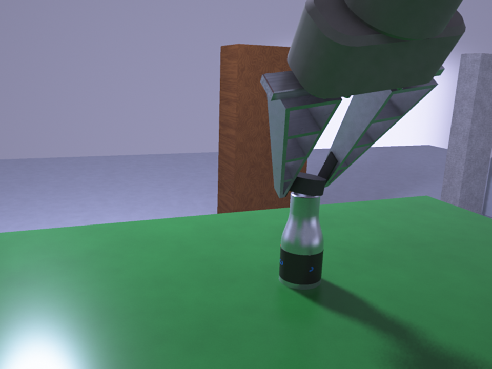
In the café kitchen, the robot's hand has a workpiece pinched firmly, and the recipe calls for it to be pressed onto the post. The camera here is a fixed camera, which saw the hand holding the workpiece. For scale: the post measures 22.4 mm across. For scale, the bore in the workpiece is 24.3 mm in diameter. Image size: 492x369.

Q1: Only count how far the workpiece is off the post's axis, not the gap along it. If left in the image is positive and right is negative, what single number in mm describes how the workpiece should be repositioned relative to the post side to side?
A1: -2.1 mm
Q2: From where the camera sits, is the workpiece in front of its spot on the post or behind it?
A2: in front
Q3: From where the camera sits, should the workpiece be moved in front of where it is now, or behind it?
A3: behind
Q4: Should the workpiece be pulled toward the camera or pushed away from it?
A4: pushed
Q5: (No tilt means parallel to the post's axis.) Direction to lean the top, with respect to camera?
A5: Toward the camera.
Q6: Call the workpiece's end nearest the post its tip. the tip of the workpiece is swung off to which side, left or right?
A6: left
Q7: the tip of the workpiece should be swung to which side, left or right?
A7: right
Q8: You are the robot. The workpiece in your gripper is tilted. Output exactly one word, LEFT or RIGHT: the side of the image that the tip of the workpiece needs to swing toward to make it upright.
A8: RIGHT
